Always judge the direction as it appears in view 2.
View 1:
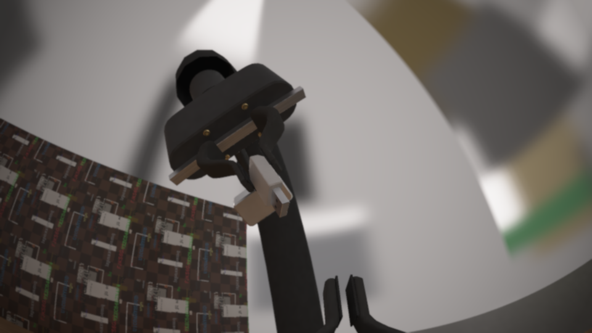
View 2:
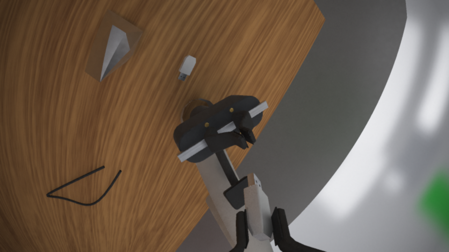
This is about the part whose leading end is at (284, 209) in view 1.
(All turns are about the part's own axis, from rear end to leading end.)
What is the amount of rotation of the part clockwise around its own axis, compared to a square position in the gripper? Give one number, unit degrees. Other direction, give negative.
-30
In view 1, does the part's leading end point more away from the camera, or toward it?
Toward
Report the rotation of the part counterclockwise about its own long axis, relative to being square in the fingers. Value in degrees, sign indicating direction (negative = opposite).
+30
